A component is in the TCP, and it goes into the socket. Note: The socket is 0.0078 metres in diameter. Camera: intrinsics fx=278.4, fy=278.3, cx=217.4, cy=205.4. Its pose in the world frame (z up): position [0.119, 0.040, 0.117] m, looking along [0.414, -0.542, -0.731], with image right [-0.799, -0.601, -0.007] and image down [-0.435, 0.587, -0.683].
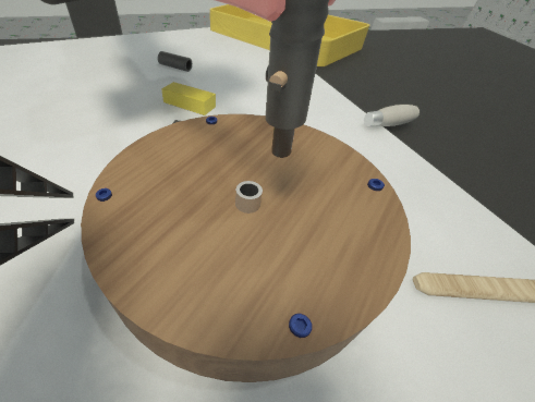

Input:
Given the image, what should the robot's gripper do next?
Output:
Swing the component's top 3 degrees right and 3 degrees farther from the camera, pivoting on its bottom. Shift the component 1.01 cm left and 0.39 cm closer to the camera. Then guide it straight in.
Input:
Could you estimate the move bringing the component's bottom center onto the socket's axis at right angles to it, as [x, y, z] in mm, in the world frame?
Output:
[7.5, 7.8, 0.0]
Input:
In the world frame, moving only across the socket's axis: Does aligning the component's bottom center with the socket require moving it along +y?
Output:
Yes
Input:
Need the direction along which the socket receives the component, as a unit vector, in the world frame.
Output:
[0.00, 0.00, -1.00]
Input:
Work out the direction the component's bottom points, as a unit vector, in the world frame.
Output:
[-0.03, -0.07, -1.00]
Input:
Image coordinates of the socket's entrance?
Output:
(249, 189)
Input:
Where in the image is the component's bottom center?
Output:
(281, 151)
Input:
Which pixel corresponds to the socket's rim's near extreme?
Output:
(247, 196)
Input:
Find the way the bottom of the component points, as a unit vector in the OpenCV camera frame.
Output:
[0.07, 0.65, 0.75]
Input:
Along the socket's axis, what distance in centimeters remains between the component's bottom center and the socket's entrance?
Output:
1.76 cm
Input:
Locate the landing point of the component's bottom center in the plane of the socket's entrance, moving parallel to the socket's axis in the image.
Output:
(274, 186)
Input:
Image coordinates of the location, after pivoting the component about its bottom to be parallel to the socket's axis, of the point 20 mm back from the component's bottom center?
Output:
(291, 100)
